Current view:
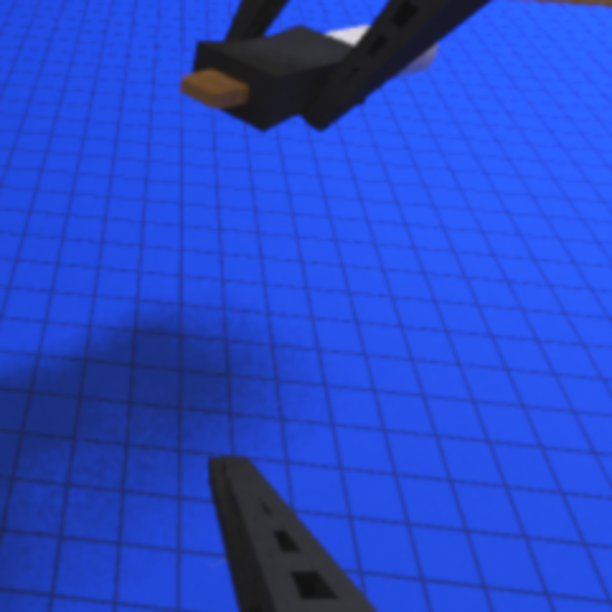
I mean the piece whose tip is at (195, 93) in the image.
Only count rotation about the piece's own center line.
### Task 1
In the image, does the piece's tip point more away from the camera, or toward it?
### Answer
Toward
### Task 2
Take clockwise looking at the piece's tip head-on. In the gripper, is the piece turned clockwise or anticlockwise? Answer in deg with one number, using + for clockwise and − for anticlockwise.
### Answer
-15
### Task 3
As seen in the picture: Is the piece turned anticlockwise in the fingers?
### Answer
Yes
